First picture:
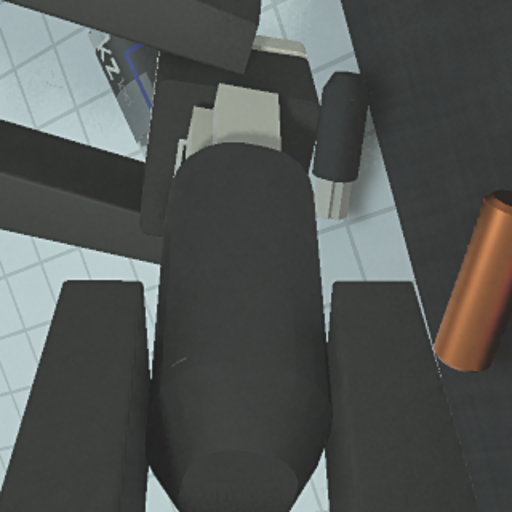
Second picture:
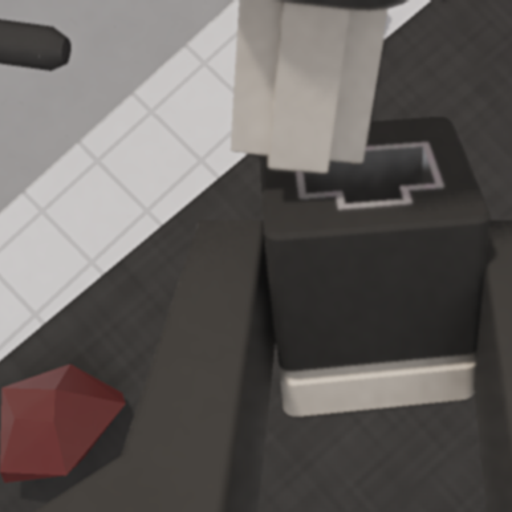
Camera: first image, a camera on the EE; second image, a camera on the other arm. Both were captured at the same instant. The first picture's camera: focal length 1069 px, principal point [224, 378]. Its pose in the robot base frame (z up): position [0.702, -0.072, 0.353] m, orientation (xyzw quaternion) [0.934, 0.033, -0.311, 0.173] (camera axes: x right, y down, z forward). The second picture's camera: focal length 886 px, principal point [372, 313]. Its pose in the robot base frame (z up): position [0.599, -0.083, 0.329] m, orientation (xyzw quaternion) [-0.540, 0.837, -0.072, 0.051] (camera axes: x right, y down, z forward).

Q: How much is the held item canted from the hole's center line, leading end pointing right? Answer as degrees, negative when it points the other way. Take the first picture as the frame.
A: 3
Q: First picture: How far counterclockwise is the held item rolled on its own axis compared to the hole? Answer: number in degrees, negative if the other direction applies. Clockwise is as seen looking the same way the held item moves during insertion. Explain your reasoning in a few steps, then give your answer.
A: Across its leading end, its midline runs from [199, 126] to [276, 139]
Matched to the hole, that would run from [199, 127] to [276, 138]
So it's rolled about 2° clockwise
=> -2
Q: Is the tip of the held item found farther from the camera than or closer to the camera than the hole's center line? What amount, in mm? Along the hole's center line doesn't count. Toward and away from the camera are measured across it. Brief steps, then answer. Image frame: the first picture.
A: The first picture: leading end at [238, 133], hole at [227, 172]
The second picture: leading end at [295, 140], hole at [366, 169]
Let g be the gap along the axis, d the offset away from the first picture's camera, and s the offset to the right in the first picture
s ≈ 1.5 mm
In the first picture it looks -4.2 mm out along the axis: 0.41 g + 0.91 d - 0.01 s = -4.2
In the second picture it looks 2.7 mm out along the axis: 0.86 g + 0.18 d + 0.49 s = 2.7
Solving: g = 3.6 mm, d = -6.2 mm
=> 6.2 mm closer
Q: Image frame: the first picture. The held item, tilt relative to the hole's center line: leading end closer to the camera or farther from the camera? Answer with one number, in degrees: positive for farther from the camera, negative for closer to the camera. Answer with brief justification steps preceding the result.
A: Leading end at [238, 133]
50 mm back along its center line: [237, 468]
If it were straight, that would be at [260, 392]
The difference has a component of 80.4 px farther from the camera
At about 10.24 px/mm, that's 80.4 / 10.24 = 7.9 mm
Its tail end leans asin(7.9 / 50) = 9° that way, so its leading end points closer to the camera
=> -9
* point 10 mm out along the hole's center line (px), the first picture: [230, 209]
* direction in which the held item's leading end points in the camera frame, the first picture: [0.01, -0.70, 0.72]
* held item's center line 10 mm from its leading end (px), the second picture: [307, 34]
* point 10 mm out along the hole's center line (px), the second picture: [365, 69]
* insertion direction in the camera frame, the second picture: [0.01, 0.76, 0.65]
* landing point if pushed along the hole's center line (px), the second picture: [298, 174]
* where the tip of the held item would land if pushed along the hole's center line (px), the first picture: [237, 121]
